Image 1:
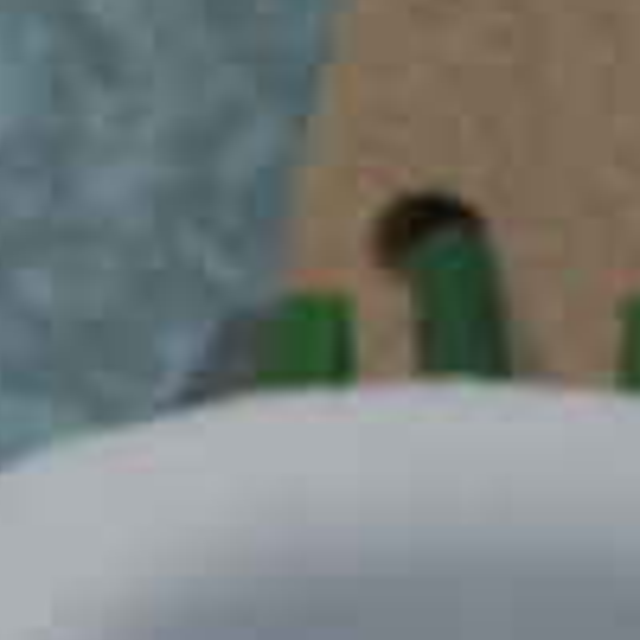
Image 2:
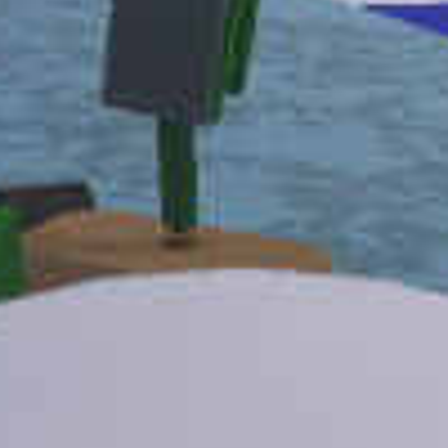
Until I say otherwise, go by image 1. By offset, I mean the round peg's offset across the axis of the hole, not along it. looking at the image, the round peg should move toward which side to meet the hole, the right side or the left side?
the left side

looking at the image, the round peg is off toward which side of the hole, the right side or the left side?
the right side

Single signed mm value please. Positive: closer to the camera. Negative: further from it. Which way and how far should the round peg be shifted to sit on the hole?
-1.3

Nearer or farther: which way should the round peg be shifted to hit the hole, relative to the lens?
Farther

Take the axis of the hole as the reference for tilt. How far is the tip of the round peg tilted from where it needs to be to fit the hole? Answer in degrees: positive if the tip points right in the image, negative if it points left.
-5°
